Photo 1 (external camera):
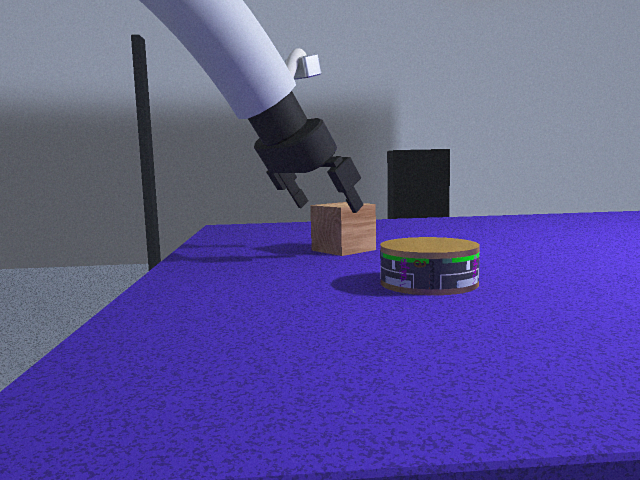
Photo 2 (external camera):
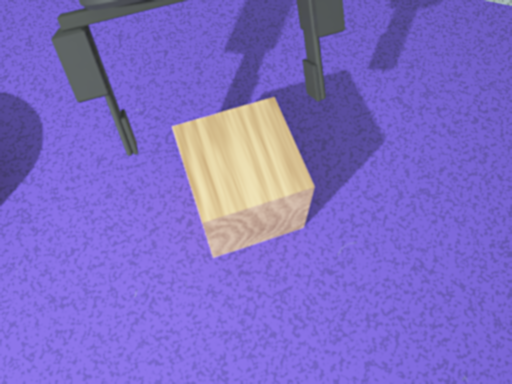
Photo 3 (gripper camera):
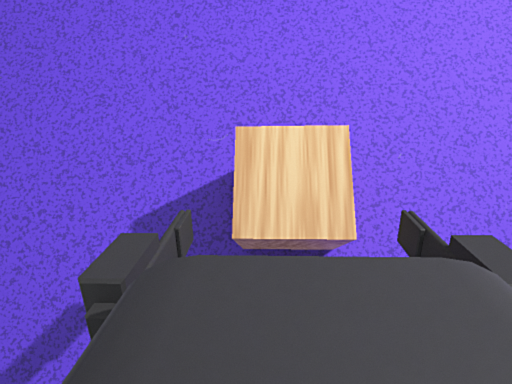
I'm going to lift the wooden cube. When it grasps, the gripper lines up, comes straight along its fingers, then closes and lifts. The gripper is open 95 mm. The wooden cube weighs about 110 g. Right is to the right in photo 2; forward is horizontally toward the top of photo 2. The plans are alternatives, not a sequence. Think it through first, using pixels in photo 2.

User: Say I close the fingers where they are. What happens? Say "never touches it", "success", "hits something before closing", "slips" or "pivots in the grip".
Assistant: Open fingertips: (138, 148) and (311, 98)
Their height above the table: 55 mm
Way in: clear.
The fingers overlap it by 5 mm from their tips.
Width at the pads: 55 mm
Once gripped, the pads press on it head-on.
Weight: about 110 g
Center of mass: (242, 180)
The pads can hold that.
Answer: success

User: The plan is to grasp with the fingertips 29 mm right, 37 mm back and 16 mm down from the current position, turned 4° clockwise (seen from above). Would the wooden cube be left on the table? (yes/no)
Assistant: Open fingertips: (193, 222) and (369, 179)
Their height above the table: 39 mm
Way in: clear.
The fingers overlap it by 27 mm from their tips.
Width at the pads: 58 mm
Once gripped, the pads press on it head-on.
Weight: about 110 g
Center of mass: (242, 180)
The pads can hold that.
Answer: no
